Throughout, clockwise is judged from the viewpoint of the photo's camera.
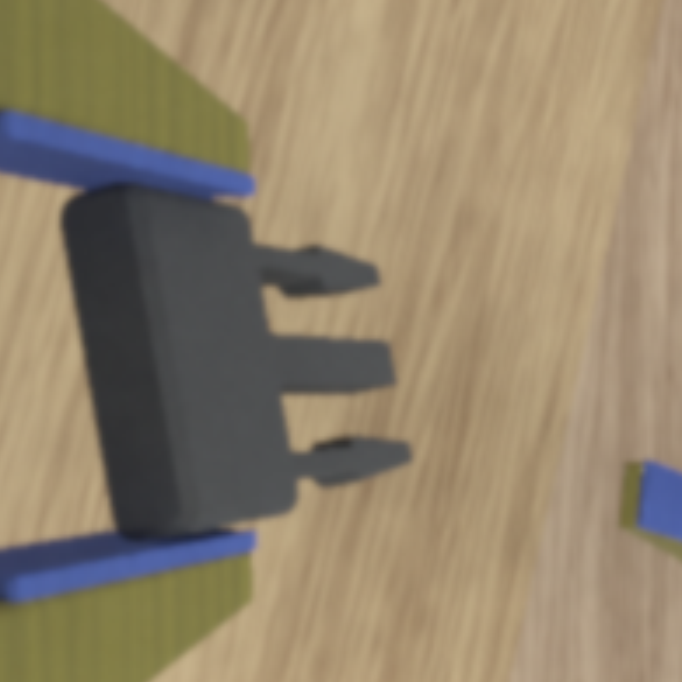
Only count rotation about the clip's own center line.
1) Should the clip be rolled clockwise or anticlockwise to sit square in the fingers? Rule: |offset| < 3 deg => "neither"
clockwise
